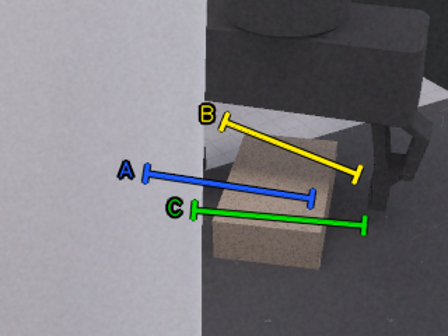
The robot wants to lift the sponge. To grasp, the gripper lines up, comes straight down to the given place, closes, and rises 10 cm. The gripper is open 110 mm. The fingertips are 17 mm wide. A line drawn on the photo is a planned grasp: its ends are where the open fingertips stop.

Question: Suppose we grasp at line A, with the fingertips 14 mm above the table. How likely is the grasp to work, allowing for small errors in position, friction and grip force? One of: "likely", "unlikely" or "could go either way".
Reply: unlikely
